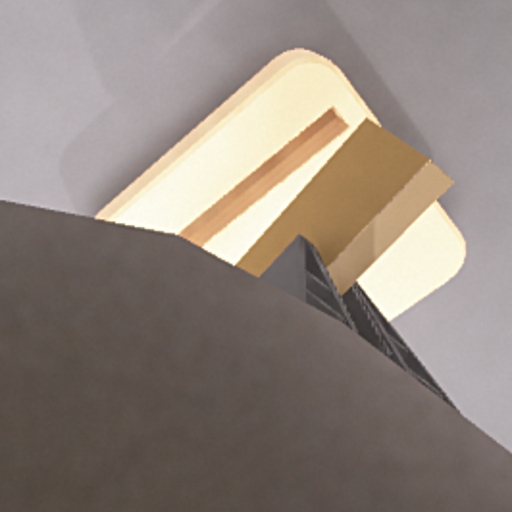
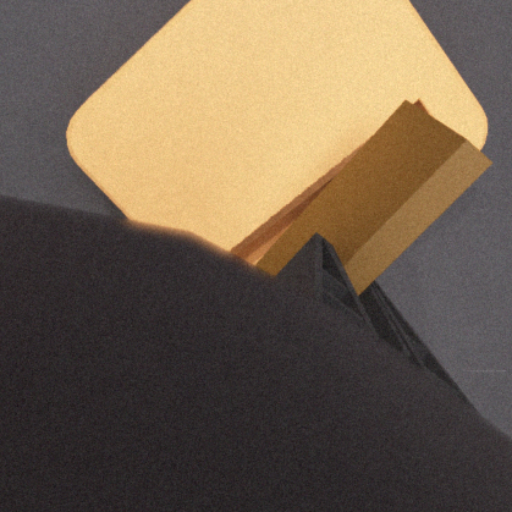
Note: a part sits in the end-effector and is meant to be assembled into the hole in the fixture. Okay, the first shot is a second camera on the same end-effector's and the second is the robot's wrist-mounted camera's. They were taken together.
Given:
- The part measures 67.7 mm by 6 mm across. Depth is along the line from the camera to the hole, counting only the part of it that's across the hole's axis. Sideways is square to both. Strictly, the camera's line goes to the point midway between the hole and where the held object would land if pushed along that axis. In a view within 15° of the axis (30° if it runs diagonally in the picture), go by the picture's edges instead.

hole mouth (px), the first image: (235, 203)
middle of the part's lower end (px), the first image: (270, 242)
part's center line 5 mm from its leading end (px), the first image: (273, 250)
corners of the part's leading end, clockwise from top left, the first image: (365, 116), (385, 134), (188, 349), (169, 336)
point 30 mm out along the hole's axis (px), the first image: (243, 243)
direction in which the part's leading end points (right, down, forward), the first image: [-0.01, -0.43, 0.90]
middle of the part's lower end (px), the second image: (304, 228)
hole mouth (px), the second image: (314, 199)
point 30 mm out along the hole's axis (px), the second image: (336, 239)
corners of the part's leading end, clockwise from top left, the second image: (405, 99), (425, 117), (219, 337), (200, 323)
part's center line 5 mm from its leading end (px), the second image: (307, 235)
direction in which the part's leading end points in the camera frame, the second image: [0.04, -0.43, 0.90]
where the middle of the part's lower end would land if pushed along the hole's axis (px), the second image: (290, 195)
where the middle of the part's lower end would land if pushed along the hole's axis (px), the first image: (259, 207)

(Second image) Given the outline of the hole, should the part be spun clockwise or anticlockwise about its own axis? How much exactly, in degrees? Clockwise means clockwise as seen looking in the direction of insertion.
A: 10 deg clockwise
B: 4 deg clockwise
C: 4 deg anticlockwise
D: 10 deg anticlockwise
A

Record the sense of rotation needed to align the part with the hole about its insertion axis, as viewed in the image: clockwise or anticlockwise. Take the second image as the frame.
clockwise

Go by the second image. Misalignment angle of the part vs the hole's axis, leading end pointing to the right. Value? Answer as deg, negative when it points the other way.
1

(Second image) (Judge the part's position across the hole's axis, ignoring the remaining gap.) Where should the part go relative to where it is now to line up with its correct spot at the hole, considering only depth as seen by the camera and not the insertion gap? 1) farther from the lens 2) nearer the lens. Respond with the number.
1

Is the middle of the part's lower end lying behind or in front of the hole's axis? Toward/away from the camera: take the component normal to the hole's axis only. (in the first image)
behind

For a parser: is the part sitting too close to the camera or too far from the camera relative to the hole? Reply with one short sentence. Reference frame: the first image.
It is too far from the camera.
